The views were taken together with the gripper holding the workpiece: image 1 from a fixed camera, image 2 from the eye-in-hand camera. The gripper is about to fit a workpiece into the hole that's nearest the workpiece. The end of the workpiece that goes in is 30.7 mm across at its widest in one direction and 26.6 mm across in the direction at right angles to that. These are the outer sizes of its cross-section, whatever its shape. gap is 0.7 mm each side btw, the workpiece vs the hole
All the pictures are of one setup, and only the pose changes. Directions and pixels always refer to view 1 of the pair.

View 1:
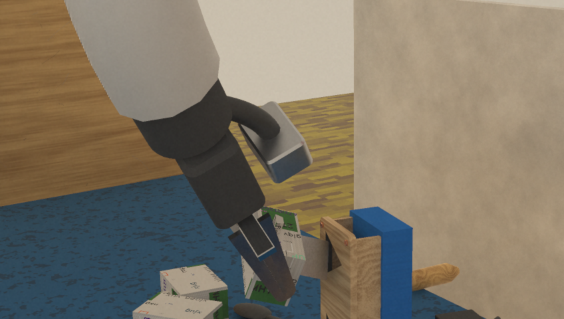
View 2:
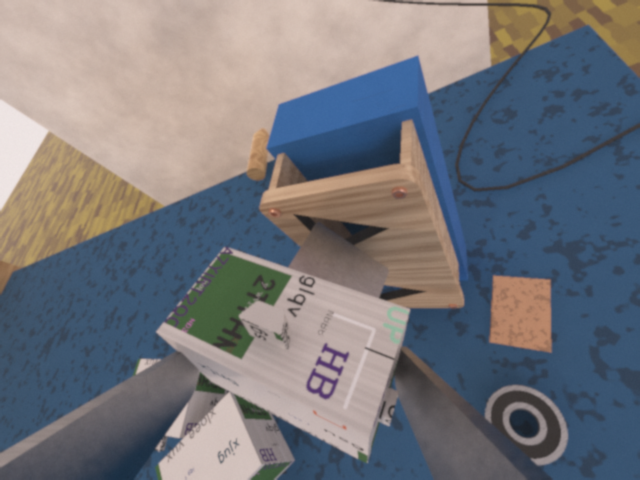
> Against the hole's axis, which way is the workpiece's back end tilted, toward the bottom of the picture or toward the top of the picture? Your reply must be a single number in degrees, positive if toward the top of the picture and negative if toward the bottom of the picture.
20
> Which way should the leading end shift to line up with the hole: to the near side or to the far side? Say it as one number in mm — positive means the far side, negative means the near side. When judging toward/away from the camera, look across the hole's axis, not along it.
-2.1
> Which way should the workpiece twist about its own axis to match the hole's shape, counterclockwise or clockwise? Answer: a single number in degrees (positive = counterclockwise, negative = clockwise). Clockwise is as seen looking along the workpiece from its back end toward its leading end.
18
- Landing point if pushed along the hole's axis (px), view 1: [331, 264]

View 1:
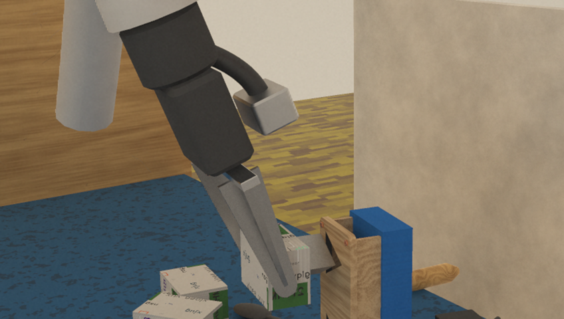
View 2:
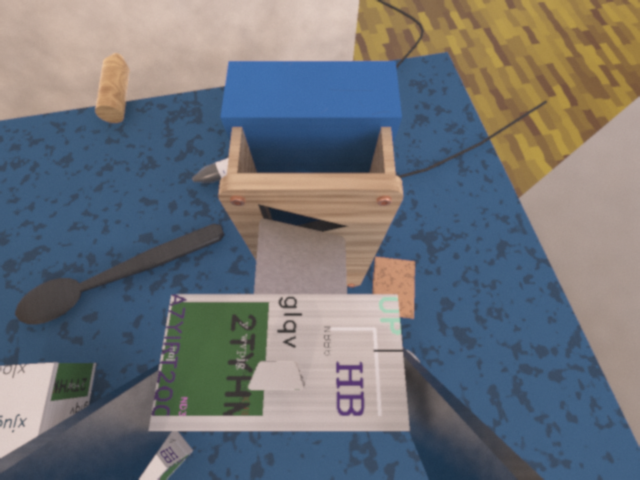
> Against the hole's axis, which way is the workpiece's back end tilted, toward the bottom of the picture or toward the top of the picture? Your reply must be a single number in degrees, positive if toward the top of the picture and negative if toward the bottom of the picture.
0
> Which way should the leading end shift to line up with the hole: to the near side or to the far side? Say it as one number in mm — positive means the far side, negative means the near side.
0.0
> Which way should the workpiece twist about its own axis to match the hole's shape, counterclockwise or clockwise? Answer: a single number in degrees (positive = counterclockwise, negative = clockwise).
0
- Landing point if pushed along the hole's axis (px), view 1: [330, 256]

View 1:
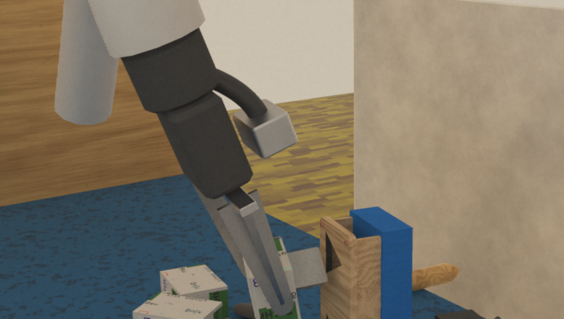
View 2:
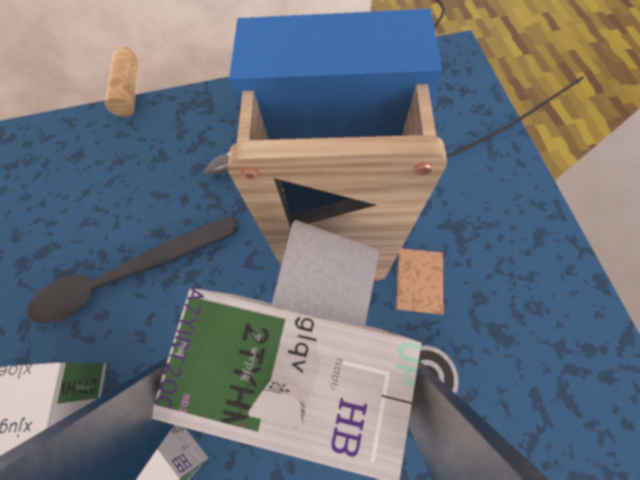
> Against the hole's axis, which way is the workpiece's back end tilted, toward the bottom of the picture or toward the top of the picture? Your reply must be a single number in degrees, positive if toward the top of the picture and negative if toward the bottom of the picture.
-3
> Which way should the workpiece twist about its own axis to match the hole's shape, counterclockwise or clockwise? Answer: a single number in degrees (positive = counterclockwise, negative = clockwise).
3
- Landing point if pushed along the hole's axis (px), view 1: [332, 269]

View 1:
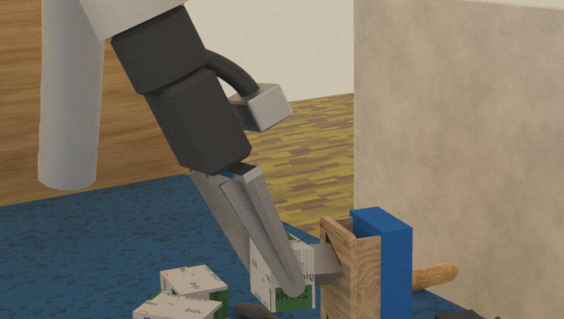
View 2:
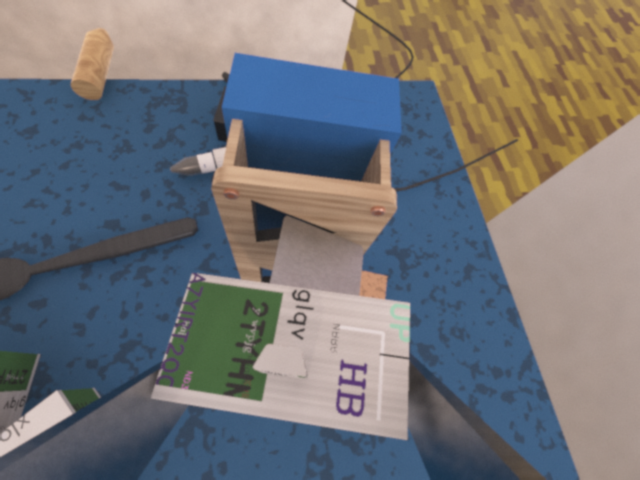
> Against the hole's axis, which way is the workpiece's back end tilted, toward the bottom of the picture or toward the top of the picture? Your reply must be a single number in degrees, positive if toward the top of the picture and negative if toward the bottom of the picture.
4
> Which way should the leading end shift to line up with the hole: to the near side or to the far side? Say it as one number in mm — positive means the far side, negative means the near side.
9.3
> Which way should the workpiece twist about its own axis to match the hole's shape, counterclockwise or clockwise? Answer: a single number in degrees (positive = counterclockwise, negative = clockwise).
-8
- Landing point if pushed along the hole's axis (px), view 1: [337, 266]

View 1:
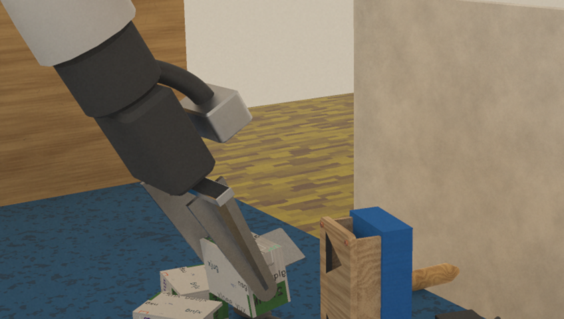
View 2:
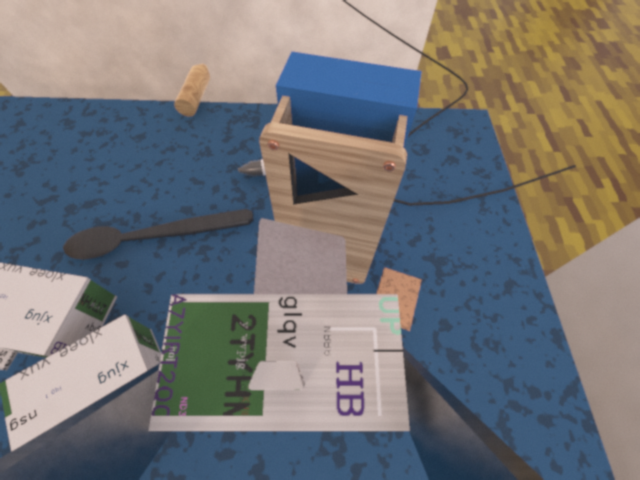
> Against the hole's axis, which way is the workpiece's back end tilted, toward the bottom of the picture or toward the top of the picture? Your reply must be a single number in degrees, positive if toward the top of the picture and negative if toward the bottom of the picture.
-12
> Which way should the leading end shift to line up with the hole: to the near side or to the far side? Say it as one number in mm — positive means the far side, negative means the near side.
3.8
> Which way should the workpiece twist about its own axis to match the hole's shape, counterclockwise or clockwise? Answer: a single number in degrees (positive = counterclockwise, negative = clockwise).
0
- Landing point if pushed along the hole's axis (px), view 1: [331, 244]

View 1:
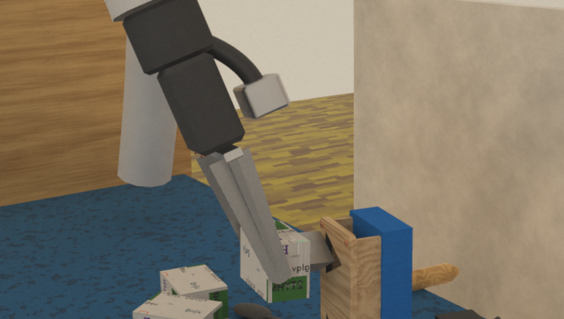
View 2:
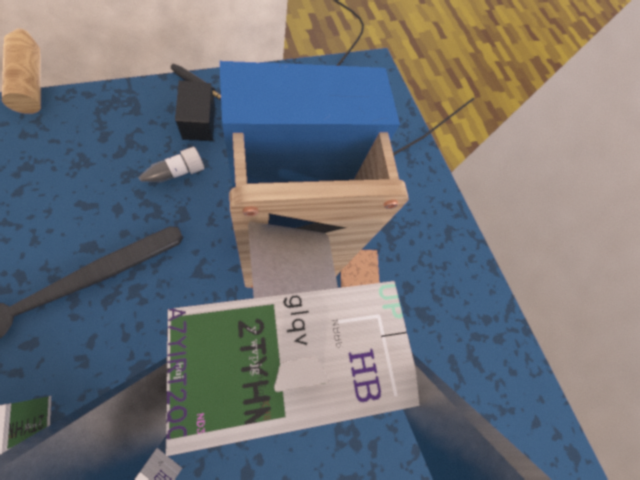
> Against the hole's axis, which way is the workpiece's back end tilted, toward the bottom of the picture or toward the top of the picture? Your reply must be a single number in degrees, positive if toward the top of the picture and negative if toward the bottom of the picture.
2
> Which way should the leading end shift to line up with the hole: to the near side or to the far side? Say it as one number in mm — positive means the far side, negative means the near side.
-5.9
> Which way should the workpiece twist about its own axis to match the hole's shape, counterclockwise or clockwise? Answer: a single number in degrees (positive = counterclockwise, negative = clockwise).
-2
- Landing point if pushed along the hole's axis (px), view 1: [327, 253]
